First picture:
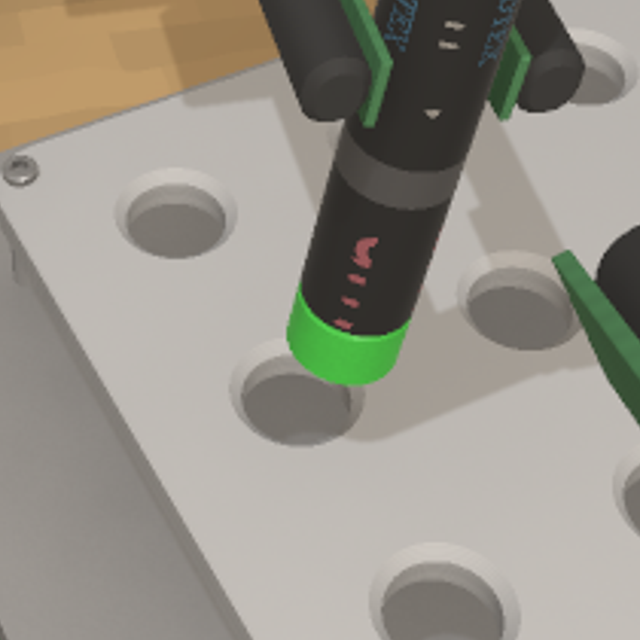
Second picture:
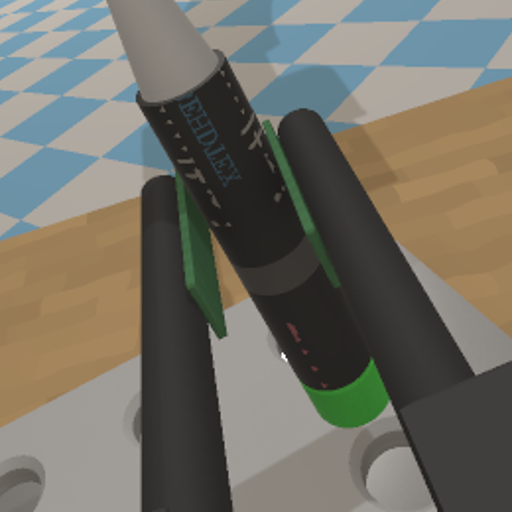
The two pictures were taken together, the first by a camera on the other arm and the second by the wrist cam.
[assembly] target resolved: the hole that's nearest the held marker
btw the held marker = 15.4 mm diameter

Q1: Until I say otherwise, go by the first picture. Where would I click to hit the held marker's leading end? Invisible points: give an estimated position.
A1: [340, 345]

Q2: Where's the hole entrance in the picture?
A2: [296, 390]

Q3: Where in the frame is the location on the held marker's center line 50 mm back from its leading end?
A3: [427, 66]

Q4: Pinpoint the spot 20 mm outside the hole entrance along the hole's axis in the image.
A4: [305, 300]

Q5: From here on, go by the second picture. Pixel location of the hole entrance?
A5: [400, 461]

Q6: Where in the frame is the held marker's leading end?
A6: [353, 392]

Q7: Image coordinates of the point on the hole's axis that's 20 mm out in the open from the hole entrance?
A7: [375, 383]

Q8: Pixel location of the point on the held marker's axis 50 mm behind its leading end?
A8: [241, 188]

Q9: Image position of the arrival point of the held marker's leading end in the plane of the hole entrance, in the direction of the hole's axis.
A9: [372, 447]

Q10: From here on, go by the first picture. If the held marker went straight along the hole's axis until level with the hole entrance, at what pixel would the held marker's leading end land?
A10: [332, 410]

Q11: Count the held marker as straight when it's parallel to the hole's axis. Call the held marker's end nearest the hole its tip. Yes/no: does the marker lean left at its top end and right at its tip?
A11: no

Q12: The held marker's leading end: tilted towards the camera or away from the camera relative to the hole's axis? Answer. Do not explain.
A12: Towards

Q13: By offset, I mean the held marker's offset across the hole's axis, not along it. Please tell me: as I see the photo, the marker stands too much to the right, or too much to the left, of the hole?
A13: Too much to the right

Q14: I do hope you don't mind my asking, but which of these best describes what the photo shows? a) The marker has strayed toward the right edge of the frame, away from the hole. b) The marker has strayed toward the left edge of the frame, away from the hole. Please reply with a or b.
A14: a

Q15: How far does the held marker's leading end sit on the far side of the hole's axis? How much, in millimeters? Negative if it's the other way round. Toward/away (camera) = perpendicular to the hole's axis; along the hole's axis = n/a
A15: -2.7

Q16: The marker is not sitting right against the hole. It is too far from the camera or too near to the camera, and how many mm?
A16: Too near to the camera, by 2.7 mm.
